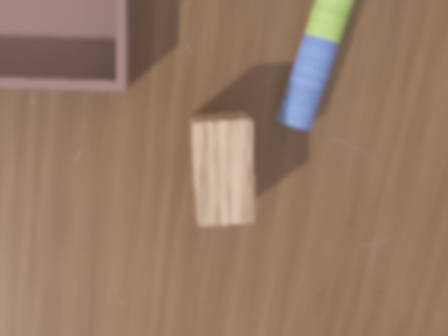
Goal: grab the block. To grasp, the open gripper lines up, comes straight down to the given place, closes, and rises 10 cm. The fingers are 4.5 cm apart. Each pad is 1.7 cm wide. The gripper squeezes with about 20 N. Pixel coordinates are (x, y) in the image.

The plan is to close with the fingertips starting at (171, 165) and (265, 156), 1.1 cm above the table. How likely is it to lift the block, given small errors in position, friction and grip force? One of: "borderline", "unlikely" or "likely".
likely
